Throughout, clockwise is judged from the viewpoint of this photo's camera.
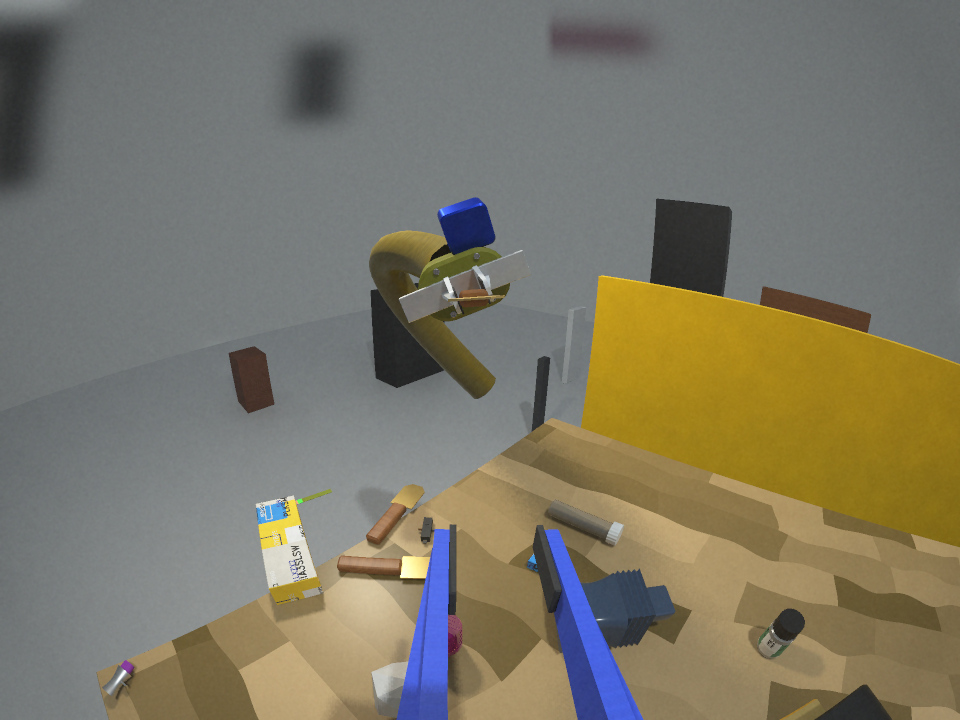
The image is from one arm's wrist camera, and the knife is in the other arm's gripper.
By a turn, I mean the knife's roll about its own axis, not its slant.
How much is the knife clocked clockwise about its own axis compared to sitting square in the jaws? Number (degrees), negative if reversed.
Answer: 18
